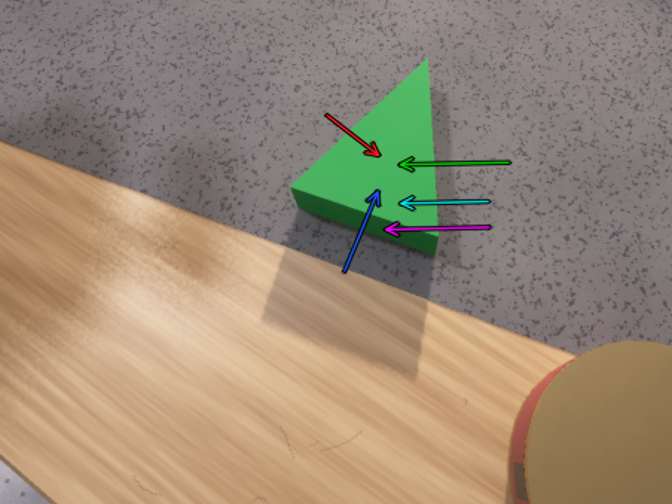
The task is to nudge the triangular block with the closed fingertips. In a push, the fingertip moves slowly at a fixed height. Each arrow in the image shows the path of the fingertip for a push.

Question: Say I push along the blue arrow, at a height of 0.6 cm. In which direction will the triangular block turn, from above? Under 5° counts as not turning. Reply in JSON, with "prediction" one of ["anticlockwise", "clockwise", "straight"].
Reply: {"prediction": "straight"}
